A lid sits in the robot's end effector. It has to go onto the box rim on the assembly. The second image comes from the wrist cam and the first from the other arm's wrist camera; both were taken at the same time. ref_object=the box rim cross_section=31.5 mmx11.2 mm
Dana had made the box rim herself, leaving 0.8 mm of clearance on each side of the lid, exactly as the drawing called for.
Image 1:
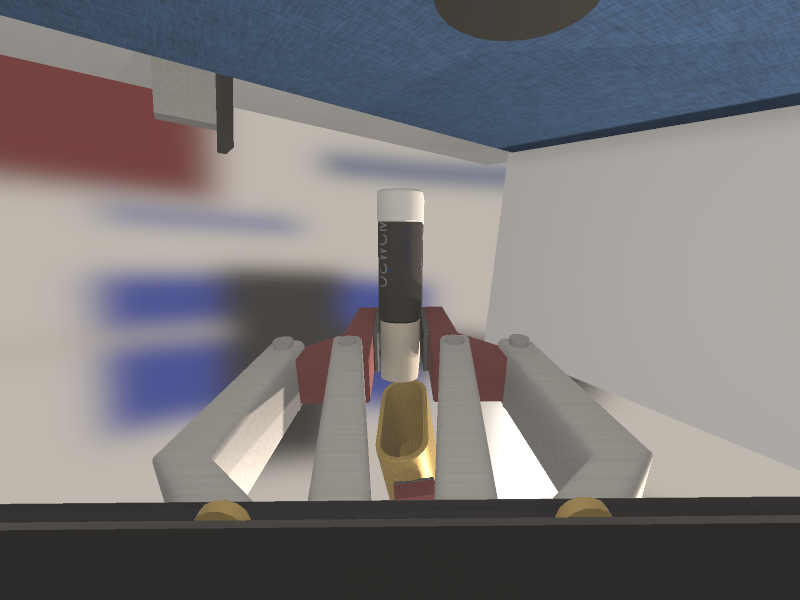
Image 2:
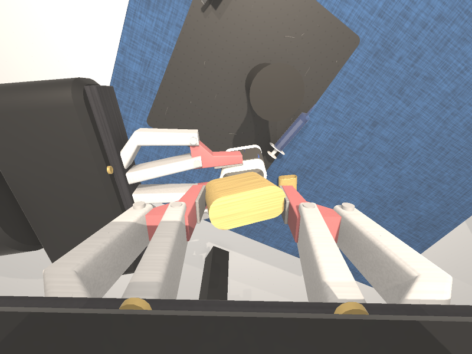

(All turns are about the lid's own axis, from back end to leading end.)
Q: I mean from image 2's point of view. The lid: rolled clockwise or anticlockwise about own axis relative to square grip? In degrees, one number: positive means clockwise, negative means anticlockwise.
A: -9
